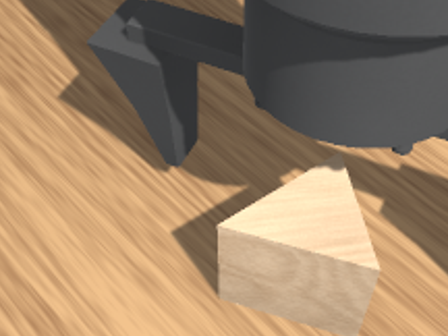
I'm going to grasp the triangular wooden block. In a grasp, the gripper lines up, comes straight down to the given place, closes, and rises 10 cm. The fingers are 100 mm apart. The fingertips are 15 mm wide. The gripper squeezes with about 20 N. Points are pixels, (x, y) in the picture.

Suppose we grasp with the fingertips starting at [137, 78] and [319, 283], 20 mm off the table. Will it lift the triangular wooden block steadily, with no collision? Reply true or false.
false
